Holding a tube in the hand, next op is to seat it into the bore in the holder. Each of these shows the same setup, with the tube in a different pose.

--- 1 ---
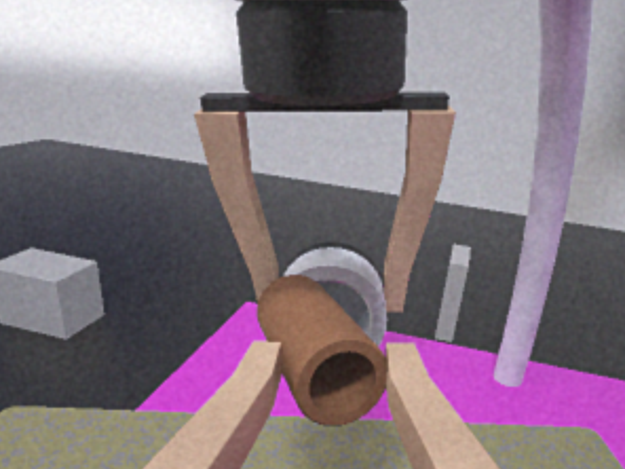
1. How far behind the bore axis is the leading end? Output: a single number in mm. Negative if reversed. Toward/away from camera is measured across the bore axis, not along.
-6
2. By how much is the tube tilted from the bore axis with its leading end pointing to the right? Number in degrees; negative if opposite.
-19
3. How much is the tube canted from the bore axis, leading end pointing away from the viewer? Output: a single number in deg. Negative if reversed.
7
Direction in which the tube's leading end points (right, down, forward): [-0.34, -0.32, 0.88]

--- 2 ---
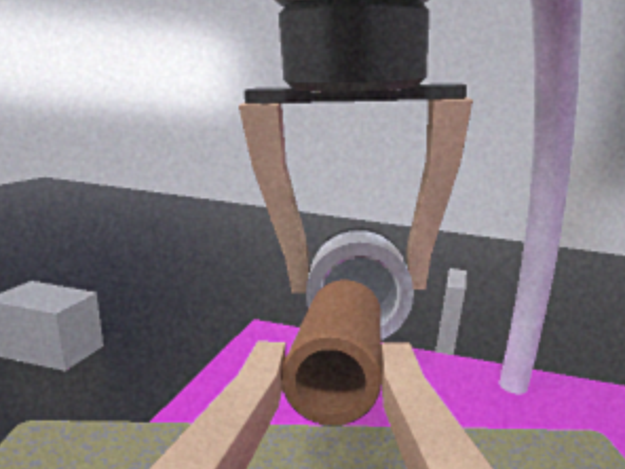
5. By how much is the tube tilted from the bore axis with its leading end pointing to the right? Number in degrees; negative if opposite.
4
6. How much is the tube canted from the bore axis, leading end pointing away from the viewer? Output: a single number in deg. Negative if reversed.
3
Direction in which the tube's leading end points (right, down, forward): [0.05, -0.28, 0.96]

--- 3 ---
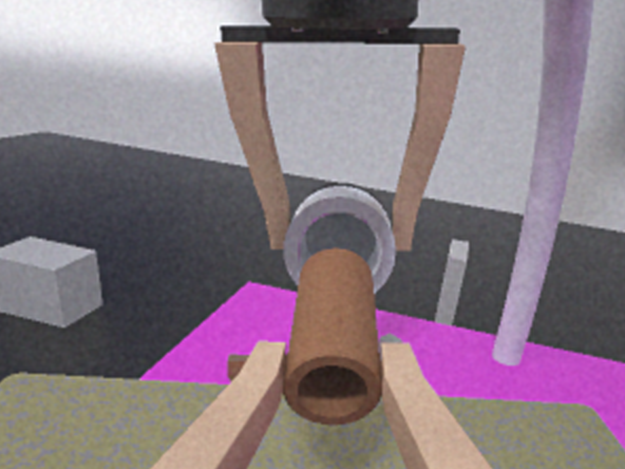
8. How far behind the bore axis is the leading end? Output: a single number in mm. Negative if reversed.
5
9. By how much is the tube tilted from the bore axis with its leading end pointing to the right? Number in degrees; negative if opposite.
-2
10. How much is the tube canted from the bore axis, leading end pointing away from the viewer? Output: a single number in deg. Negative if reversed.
-10
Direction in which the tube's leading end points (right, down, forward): [-0.01, -0.54, 0.84]

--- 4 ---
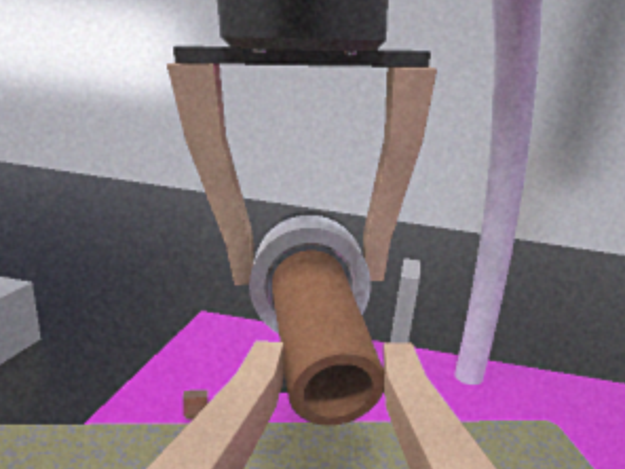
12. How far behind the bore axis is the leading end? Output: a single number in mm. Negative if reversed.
-3
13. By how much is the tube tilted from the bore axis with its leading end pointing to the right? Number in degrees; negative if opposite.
-6
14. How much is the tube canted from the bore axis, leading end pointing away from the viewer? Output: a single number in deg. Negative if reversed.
-12
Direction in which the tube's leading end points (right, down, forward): [-0.21, -0.53, 0.82]

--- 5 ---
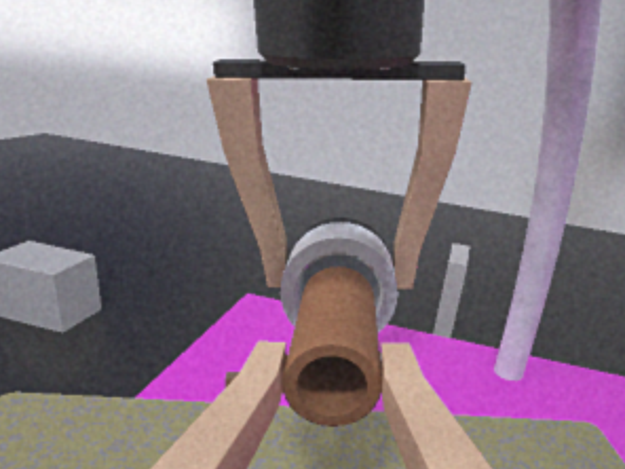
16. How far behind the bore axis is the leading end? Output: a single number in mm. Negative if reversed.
0
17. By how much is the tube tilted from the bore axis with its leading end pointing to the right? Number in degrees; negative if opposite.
0
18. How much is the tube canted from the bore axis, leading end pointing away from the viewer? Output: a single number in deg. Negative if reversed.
0
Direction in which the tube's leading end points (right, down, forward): [0.00, -0.39, 0.92]
